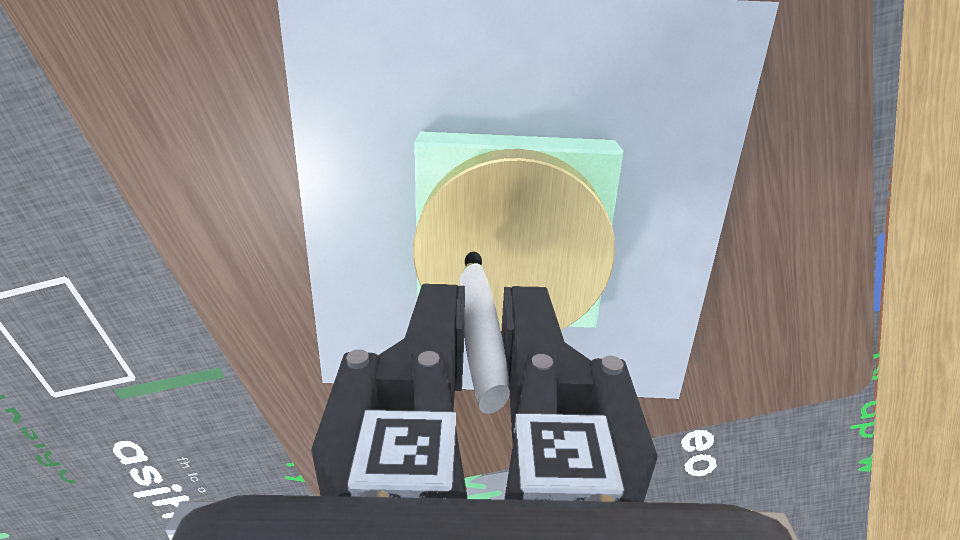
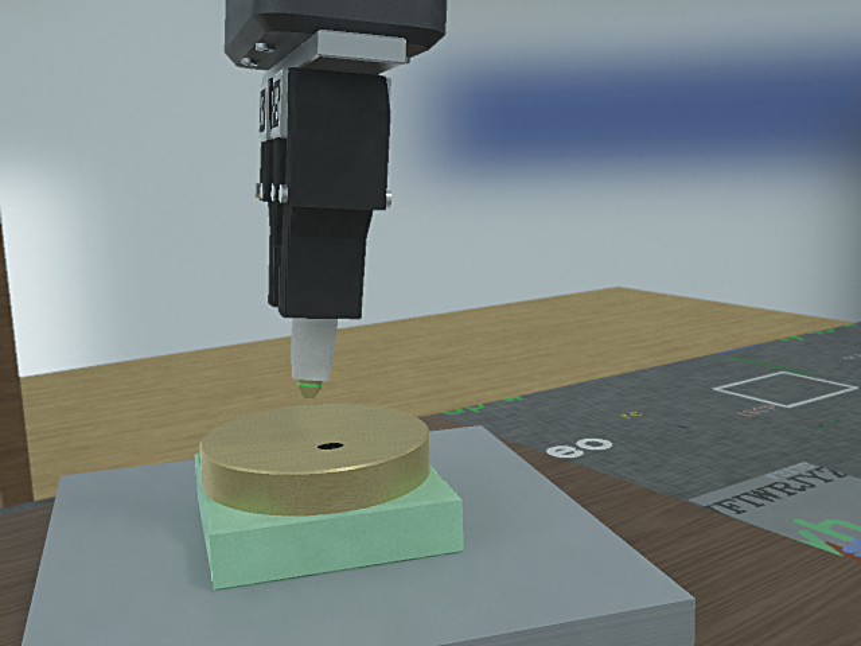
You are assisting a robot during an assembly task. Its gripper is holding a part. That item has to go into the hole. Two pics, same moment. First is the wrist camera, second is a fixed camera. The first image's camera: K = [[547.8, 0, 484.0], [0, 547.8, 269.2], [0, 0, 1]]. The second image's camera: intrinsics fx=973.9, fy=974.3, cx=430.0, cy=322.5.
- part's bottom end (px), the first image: [469, 266]
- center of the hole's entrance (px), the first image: [473, 261]
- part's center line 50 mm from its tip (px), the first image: [492, 387]
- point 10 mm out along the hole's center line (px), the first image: [472, 275]
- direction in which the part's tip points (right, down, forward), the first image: [-0.13, -0.59, 0.80]
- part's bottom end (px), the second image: [309, 398]
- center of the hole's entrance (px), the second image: [330, 446]
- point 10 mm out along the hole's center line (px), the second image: [328, 413]
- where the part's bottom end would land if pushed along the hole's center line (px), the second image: [311, 449]
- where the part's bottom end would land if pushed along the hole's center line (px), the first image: [471, 246]
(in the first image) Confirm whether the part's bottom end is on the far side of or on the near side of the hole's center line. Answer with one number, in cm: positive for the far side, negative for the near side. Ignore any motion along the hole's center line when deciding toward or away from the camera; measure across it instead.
-0.55
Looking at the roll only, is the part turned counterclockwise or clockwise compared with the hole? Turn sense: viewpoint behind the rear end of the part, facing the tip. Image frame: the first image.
clockwise
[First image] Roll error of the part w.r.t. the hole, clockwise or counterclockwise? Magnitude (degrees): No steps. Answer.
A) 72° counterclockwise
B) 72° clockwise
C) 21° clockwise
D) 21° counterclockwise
C
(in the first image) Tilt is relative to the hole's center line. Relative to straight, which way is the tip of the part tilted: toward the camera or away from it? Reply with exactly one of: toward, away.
toward
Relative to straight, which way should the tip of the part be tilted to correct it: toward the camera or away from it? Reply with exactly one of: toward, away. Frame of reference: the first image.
away
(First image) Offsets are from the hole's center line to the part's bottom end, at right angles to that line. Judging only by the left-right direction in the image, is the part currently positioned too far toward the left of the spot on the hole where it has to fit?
Yes
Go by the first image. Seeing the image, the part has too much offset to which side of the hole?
The left
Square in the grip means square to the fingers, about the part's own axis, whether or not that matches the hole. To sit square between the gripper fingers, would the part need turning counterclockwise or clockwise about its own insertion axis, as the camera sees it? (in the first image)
Counterclockwise
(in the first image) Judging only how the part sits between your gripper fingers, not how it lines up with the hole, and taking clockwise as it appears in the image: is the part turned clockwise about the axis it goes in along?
Yes
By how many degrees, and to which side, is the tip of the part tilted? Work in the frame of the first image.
10° to the left
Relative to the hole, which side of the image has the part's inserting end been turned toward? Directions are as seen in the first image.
Left
